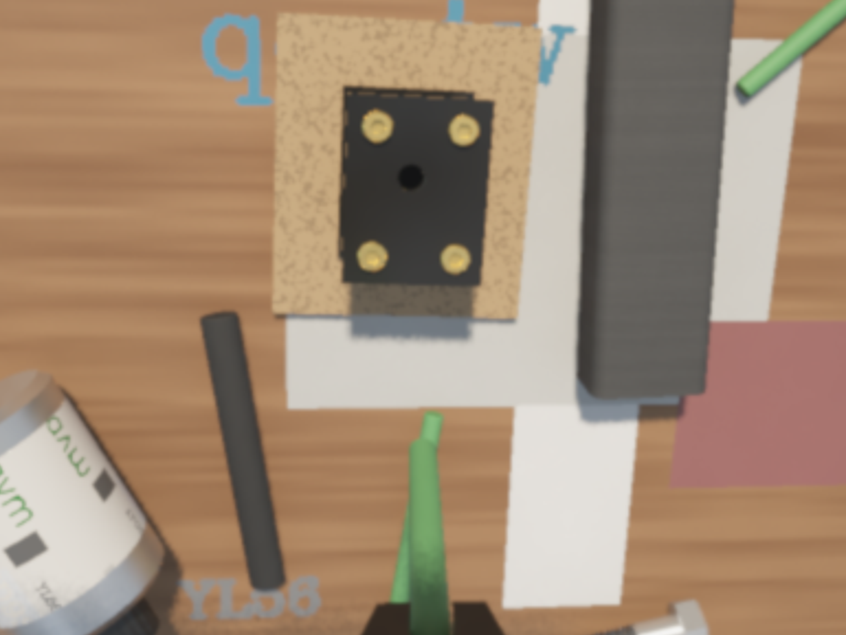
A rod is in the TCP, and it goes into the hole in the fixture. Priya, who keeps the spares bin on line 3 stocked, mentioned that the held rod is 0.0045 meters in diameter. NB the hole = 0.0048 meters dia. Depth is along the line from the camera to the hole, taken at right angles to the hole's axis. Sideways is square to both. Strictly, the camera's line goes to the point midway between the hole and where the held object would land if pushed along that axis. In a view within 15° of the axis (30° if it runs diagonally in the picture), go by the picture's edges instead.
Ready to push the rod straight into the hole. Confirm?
Not yet. Swing the rod's rear end 5° right and 3° away from the camera, pivoting on its tip. Move the rod 0.0151 m right and 0.0330 m towards the camera. Then push it straight in.
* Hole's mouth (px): [411, 178]
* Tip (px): [422, 450]
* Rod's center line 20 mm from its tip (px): [425, 508]
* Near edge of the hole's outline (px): [406, 166]
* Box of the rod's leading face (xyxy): [408, 437, 436, 463]
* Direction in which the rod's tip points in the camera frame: [-0.01, -0.27, 0.96]
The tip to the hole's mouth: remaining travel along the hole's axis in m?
Hard to tell when looking along the axis: roughly 0.0230 to 0.0430 m. A look from the side would help.
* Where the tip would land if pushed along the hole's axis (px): [399, 366]
